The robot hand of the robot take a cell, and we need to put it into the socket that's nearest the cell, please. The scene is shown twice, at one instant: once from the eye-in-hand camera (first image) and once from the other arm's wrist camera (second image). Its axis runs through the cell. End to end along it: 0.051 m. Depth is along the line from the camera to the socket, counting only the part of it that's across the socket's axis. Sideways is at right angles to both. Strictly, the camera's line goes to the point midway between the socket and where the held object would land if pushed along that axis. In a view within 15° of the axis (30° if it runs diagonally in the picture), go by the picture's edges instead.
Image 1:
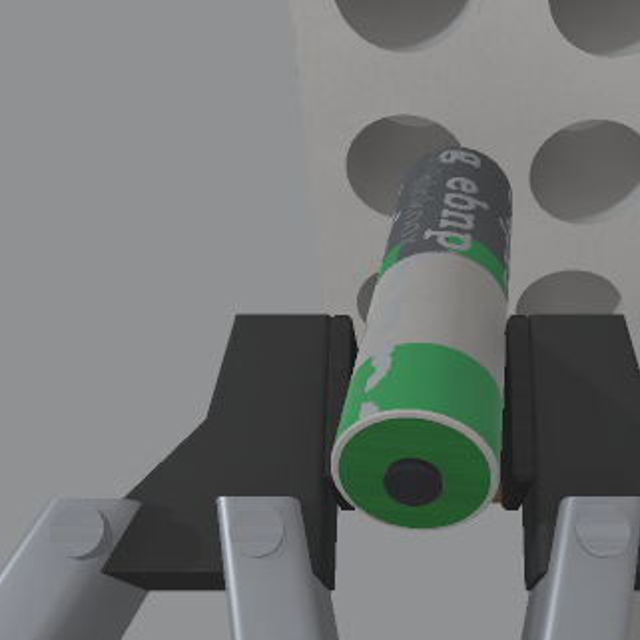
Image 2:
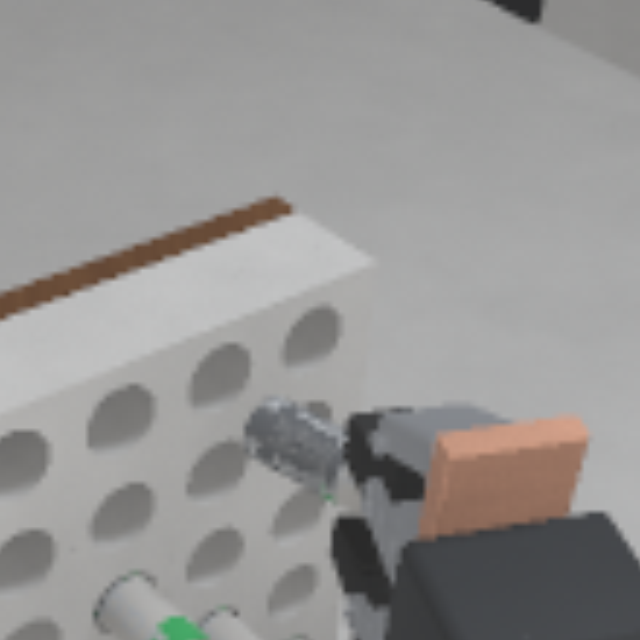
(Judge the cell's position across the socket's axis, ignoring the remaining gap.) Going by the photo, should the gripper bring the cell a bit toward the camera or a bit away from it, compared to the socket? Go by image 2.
A bit toward the camera, 8 mm.
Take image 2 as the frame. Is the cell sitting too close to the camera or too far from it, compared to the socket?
Too far
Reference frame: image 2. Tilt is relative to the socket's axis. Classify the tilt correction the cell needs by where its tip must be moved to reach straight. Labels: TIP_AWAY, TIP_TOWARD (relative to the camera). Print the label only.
TIP_AWAY
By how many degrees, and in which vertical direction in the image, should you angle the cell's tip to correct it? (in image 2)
8° up
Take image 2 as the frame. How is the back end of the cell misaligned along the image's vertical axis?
Tilted up
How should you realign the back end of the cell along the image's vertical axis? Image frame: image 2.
Tilt it down
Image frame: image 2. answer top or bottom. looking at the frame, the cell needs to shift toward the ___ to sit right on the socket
top
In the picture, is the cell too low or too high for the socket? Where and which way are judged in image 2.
It's too low in the picture.
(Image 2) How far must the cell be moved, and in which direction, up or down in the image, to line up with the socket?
2 mm up
